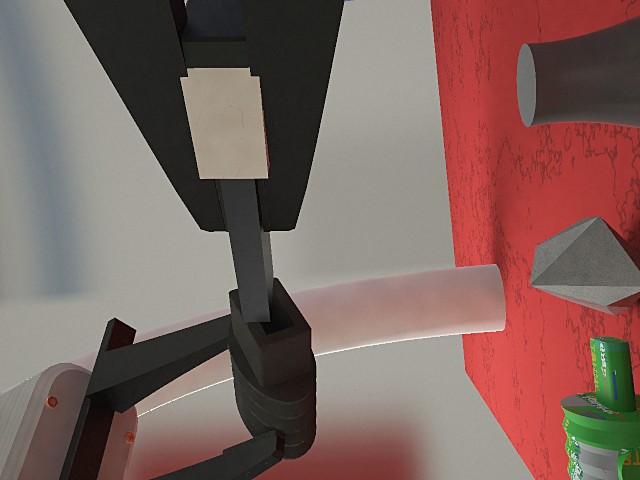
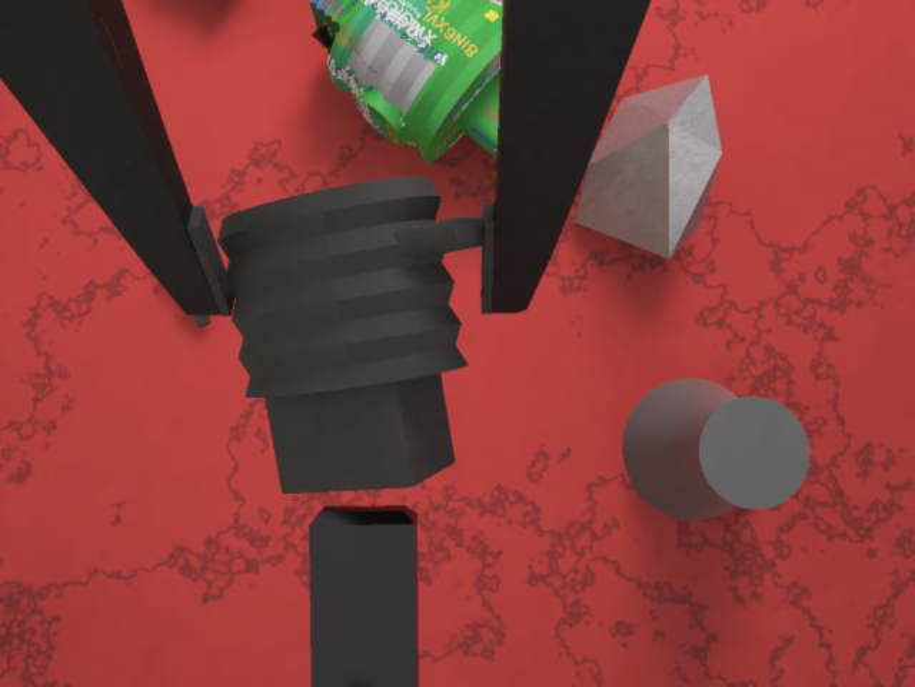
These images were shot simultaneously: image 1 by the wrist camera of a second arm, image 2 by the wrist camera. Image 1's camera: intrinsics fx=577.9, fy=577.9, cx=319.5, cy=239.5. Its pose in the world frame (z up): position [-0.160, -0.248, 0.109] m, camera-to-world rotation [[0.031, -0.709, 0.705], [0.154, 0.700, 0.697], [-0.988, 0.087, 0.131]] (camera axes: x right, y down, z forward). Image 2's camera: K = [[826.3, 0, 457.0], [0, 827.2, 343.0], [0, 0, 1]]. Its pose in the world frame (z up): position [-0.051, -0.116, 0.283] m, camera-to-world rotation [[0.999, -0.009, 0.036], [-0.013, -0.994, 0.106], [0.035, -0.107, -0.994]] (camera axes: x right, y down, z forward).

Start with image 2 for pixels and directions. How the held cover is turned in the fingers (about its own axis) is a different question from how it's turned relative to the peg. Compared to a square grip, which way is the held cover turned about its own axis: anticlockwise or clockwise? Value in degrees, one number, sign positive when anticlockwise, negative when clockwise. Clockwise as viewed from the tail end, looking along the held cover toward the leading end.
-26
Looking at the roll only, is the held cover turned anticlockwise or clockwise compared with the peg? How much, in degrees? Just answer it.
26° clockwise
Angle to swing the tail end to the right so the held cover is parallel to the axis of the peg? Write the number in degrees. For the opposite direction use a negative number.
+9
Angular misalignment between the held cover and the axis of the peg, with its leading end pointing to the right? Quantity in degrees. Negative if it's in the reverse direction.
+9
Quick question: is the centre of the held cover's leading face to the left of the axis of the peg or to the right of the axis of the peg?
Right
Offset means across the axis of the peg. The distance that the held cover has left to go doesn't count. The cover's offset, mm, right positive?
0.9 mm
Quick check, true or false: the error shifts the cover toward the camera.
False
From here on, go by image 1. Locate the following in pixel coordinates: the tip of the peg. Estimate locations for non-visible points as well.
[259, 301]
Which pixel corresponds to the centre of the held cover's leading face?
[268, 309]
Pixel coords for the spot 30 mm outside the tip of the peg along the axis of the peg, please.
[267, 362]
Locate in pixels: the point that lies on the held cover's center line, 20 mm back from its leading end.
[271, 358]
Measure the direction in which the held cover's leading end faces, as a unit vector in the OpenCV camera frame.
[0.01, -0.81, -0.59]
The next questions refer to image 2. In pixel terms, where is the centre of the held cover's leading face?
[369, 478]
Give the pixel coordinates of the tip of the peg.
[364, 508]
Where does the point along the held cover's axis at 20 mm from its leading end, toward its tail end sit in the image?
[348, 357]
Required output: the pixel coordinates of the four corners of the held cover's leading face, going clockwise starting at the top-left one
[278, 494], [333, 470], [458, 461], [413, 488]
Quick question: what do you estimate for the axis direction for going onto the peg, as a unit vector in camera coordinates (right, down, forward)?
[0.01, 1.00, 0.04]
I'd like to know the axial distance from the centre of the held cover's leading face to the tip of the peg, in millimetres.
4.4
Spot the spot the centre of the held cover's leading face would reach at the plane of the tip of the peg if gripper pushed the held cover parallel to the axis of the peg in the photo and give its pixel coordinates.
[369, 505]
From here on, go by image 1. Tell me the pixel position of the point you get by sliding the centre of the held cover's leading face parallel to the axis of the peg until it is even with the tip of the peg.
[267, 299]
